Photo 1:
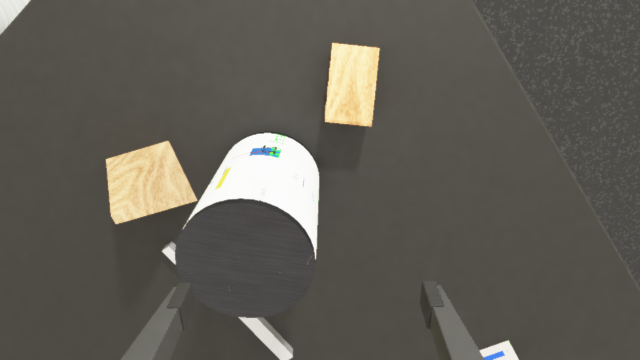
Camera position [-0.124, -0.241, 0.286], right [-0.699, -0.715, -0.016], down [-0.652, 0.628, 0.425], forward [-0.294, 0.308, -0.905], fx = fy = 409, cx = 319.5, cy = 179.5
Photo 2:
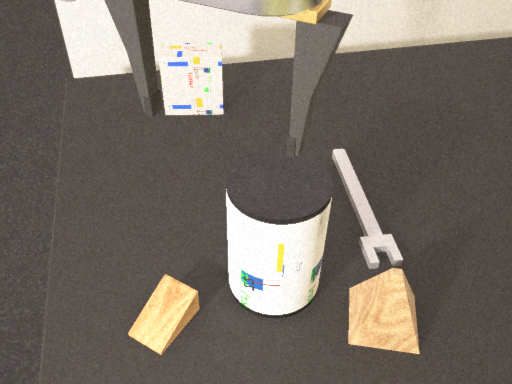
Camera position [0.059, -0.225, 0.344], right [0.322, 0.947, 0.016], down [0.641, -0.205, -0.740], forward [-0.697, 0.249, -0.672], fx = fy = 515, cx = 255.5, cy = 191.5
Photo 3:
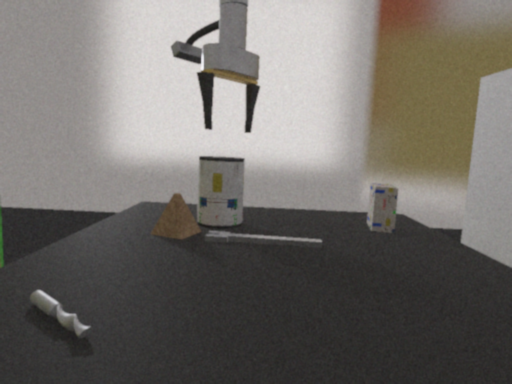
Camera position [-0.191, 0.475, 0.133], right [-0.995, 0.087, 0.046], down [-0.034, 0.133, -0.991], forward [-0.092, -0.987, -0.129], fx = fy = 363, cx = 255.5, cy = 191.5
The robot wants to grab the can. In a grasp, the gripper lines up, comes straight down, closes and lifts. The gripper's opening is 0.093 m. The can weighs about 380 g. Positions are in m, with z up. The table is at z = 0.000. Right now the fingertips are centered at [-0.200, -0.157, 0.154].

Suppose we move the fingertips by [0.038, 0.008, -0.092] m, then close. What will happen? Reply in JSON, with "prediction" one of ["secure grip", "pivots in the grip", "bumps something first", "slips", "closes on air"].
{"prediction": "slips"}

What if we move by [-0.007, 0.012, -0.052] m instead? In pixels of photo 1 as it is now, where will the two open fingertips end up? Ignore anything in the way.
[217, 248] and [390, 246]

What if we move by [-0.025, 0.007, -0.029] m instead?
[241, 290] and [428, 289]

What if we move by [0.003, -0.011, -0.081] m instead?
[242, 185] and [402, 184]

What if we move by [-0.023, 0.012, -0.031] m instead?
[232, 291] and [416, 290]

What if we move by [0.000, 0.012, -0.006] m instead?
[181, 299] and [395, 298]

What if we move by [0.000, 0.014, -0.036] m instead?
[198, 260] and [384, 258]

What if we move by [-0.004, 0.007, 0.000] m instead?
[190, 308] and [412, 307]

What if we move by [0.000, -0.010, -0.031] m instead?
[225, 238] and [422, 236]
